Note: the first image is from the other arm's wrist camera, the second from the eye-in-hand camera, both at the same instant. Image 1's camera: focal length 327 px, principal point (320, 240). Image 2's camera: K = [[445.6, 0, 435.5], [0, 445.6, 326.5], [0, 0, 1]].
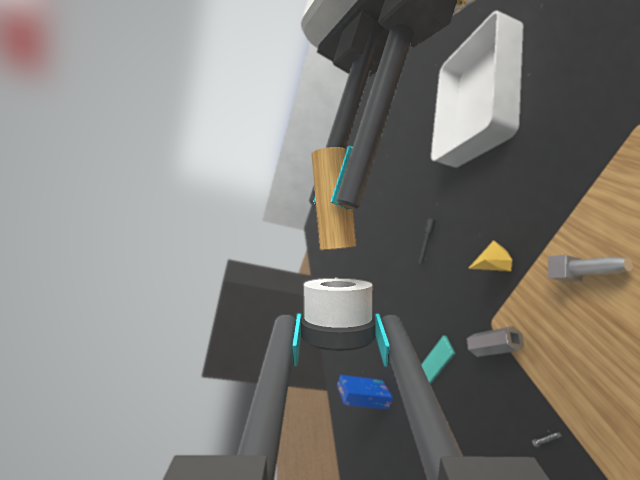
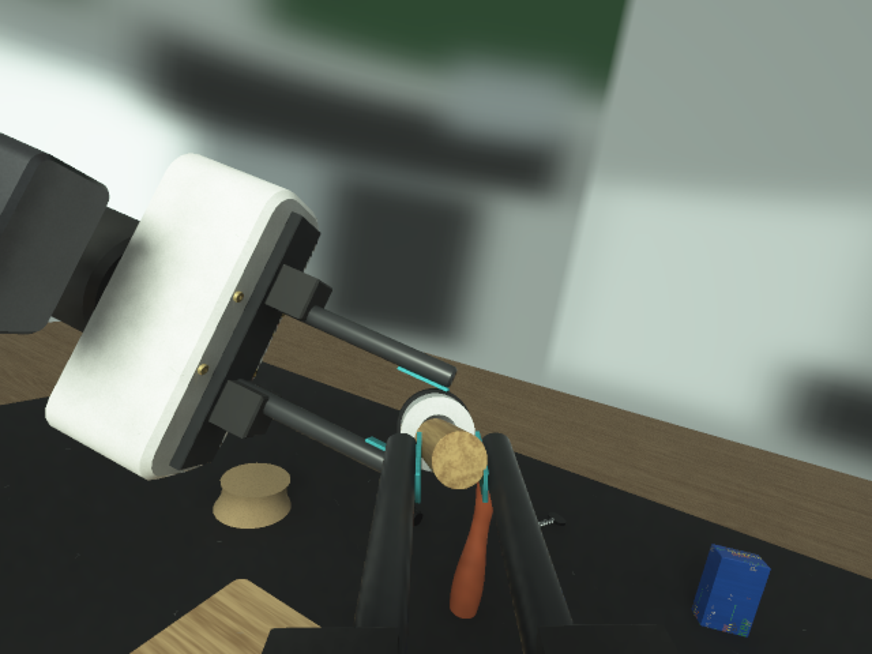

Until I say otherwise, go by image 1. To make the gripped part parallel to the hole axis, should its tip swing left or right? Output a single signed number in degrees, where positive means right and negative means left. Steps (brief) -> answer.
Tip at (338, 247)
30 mm back along its center line: (331, 178)
If it were straight, that would be at (338, 177)
The difference has a component of 6.7 px left
At about 2.34 px/mm, that's 6.7 / 2.34 = 2.9 mm
Its rear end leans asin(2.9 / 30) = 6° that way, so its tip points right
Final answer: -6

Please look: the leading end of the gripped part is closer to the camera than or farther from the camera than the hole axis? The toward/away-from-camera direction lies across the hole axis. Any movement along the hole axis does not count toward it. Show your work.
Tip at (338, 247), hole at (338, 284)
Gap along the axis ≈ 16.2 mm
Pushed straight in, it lands at (338, 285)
Its miss has a component of 1.0 px closer to the camera
Scale that way ≈ 0.4 px/mm
Offset = 1.0 / 0.4 = 2.5 mm
Final answer: Closer

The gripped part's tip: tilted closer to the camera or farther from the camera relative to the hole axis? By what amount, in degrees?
2° closer
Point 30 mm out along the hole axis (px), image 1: (338, 215)
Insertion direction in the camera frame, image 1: [0.00, 1.00, 0.04]
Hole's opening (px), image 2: (438, 434)
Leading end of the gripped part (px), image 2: (435, 440)
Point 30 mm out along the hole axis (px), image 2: (446, 451)
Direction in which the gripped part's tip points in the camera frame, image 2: [-0.16, 0.12, 0.98]
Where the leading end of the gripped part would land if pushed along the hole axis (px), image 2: (432, 431)
